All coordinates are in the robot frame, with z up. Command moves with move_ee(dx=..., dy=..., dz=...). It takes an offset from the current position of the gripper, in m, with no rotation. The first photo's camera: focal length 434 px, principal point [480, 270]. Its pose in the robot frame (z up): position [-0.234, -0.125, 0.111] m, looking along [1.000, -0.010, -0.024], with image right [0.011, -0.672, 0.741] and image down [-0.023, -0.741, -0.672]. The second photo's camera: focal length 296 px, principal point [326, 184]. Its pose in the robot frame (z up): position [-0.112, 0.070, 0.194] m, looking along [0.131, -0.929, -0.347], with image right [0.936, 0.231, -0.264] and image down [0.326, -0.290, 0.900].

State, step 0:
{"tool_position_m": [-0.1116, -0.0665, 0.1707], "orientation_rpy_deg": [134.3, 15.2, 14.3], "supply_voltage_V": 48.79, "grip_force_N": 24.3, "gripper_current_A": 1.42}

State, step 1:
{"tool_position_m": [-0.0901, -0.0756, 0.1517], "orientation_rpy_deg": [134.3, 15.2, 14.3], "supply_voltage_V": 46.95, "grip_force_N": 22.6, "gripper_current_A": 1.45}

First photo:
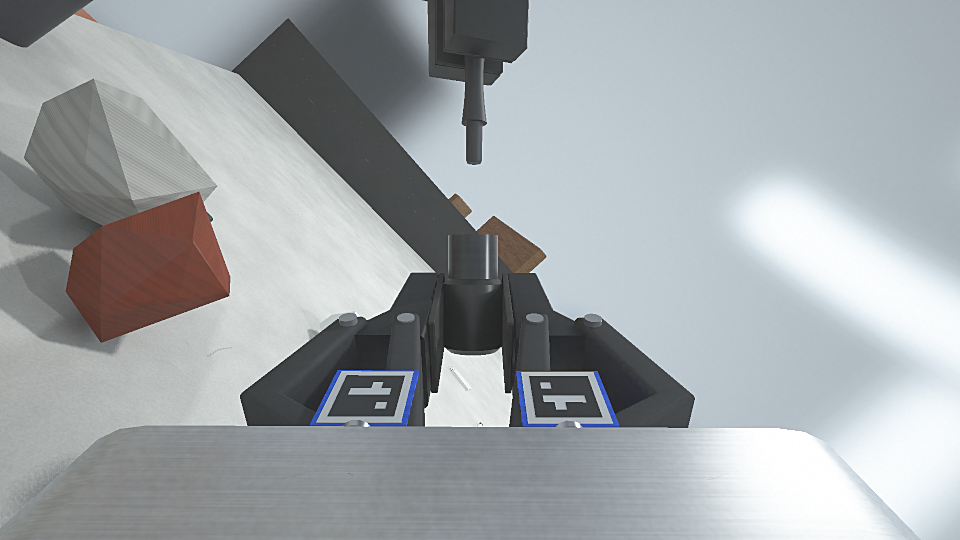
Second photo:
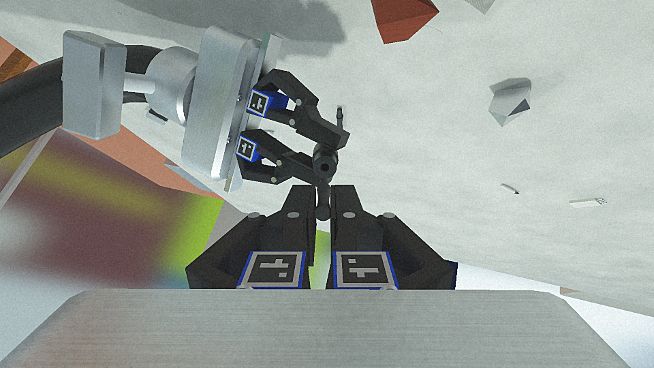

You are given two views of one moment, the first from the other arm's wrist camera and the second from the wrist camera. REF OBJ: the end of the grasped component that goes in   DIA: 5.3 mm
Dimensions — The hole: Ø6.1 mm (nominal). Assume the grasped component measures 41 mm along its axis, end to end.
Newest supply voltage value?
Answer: 46.95 V

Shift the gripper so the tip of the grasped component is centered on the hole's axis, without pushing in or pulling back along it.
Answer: move_ee(dx=-0.0001, dy=0.0002, dz=-0.0002)

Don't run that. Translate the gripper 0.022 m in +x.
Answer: move_ee(dx=0.0220, dy=0.0000, dz=0.0000)
